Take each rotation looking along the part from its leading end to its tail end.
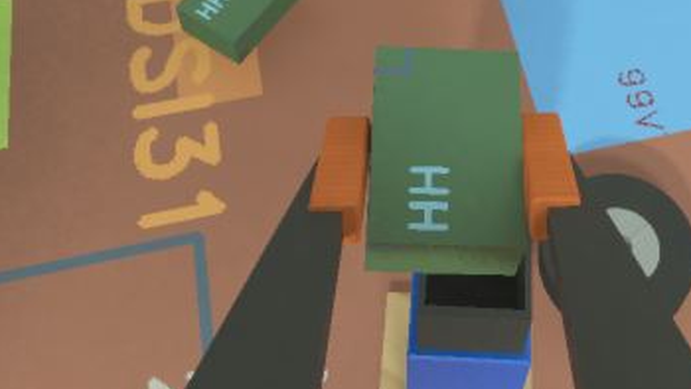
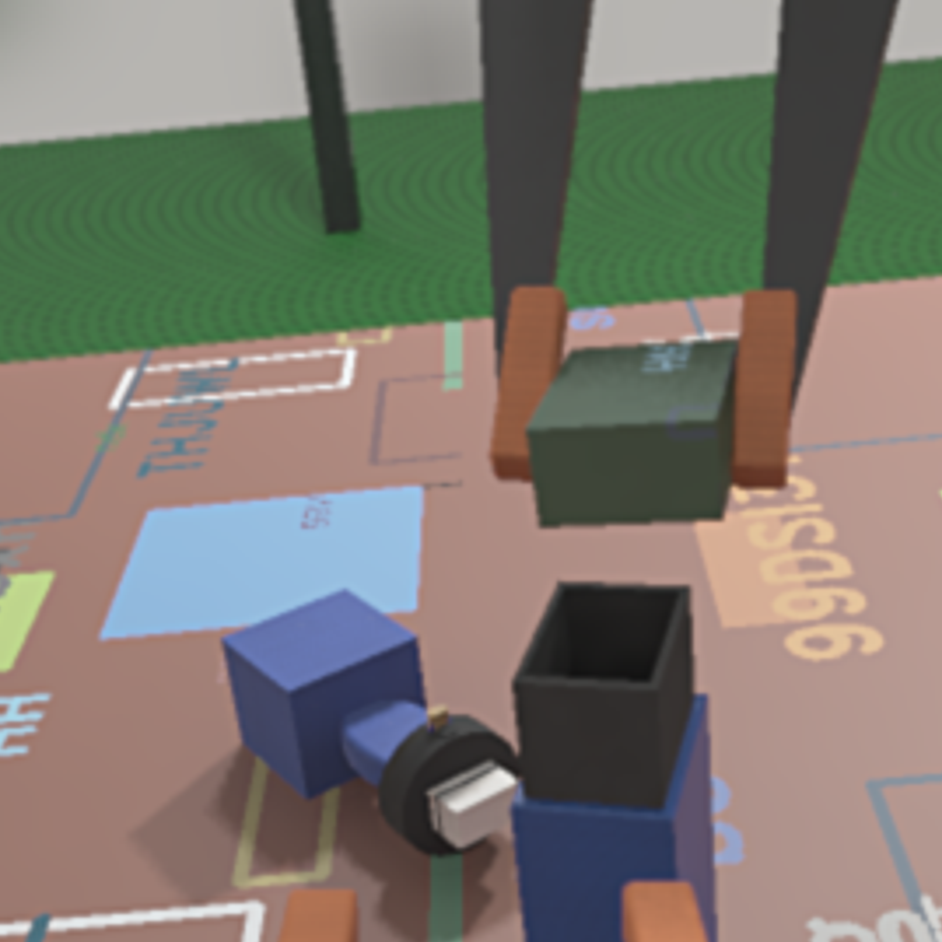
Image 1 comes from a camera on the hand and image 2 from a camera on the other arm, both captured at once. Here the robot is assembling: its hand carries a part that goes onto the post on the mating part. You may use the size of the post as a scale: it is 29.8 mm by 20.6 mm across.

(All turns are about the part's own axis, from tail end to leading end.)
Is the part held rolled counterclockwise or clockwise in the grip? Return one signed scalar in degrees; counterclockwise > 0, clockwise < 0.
1
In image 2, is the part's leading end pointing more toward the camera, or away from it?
Away
